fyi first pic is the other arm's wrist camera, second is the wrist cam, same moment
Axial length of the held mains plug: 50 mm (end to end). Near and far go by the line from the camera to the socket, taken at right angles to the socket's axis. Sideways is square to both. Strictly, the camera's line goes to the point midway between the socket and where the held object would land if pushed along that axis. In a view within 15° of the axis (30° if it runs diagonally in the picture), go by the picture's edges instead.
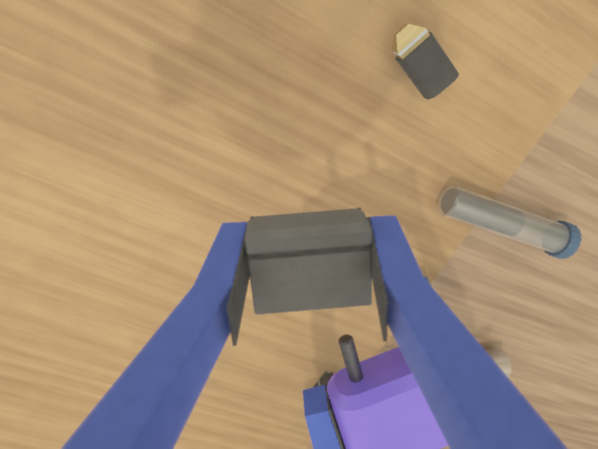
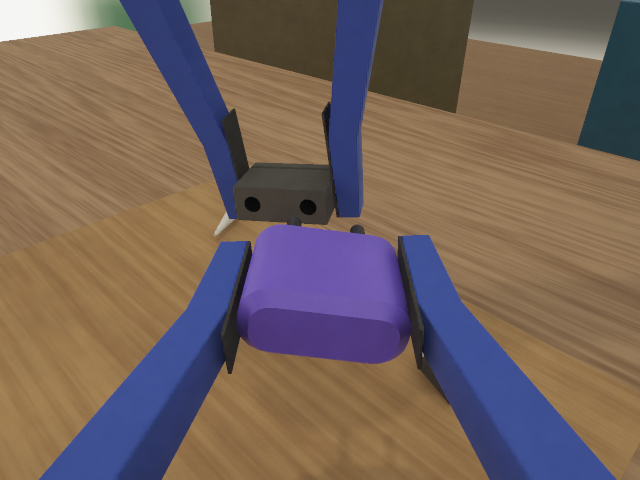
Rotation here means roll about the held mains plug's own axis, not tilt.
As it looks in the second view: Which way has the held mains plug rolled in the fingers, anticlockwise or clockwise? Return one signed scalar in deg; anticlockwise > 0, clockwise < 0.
-10

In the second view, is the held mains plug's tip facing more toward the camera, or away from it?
Away

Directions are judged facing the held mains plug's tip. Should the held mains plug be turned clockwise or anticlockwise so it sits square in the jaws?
Clockwise

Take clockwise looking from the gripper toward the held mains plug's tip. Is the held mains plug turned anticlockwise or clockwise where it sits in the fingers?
Clockwise

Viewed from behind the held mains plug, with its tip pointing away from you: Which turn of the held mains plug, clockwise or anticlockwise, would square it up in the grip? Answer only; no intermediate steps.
Anticlockwise
